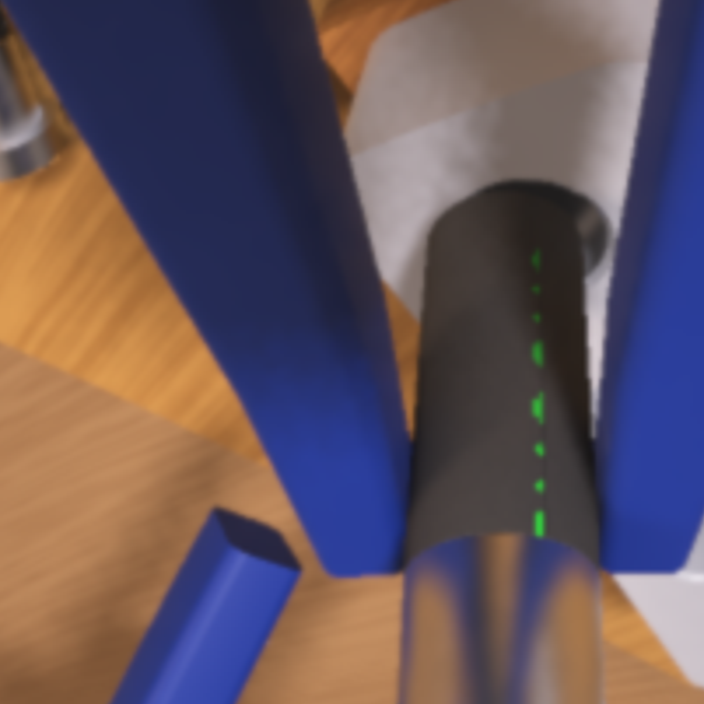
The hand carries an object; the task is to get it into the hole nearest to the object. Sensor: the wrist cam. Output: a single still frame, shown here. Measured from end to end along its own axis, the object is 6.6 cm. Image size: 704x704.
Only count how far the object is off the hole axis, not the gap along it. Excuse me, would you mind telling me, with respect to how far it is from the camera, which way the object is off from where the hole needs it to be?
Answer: Too near the camera
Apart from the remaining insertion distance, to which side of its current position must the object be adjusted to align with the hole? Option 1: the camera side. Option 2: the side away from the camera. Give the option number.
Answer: 2
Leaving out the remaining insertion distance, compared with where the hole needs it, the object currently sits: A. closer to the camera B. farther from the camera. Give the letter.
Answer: A
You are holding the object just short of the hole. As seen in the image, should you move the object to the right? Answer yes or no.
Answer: Yes
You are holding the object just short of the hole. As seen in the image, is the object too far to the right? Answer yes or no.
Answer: No
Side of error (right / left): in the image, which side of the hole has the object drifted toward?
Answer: Left
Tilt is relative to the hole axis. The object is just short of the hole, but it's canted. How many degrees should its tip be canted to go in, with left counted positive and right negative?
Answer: -3°
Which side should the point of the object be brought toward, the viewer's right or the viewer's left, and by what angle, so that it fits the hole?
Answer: The viewer's right, 3°
